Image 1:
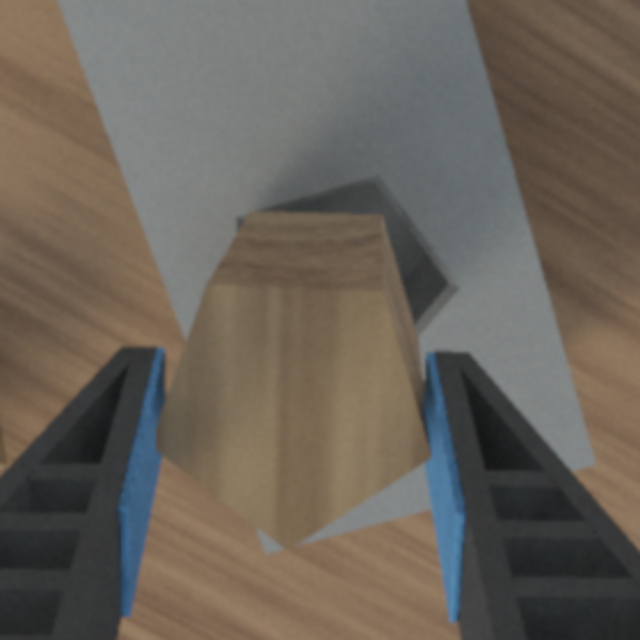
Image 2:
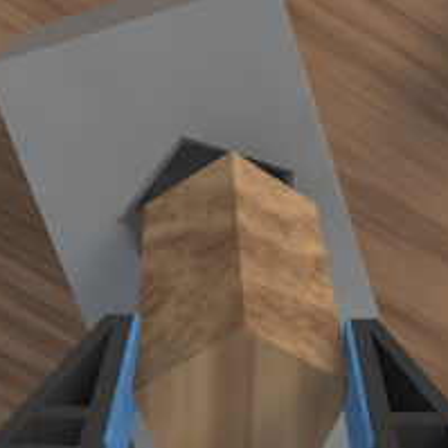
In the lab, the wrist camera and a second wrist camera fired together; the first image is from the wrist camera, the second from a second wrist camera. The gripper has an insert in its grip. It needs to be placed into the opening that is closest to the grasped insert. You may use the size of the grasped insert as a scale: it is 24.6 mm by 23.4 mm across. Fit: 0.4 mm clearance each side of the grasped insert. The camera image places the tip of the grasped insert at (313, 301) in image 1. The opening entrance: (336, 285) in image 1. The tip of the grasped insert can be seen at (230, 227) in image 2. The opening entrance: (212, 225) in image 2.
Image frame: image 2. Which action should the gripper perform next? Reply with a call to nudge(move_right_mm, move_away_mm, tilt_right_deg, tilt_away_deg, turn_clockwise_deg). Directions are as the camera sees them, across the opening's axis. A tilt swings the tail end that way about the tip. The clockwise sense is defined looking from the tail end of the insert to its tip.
nudge(-2.7, 1.0, -4, -11, -19)
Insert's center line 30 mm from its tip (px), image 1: (297, 378)
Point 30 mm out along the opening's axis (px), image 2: (202, 320)
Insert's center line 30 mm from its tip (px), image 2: (239, 367)
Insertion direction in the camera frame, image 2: [-0.01, -0.29, 0.96]
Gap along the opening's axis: 3 mm
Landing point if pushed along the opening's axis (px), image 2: (230, 220)
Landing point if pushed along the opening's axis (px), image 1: (313, 292)
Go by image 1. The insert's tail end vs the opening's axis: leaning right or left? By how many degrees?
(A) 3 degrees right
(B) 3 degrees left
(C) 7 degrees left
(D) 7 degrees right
B
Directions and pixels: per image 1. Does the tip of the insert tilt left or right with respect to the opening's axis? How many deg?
Right, 3 degrees
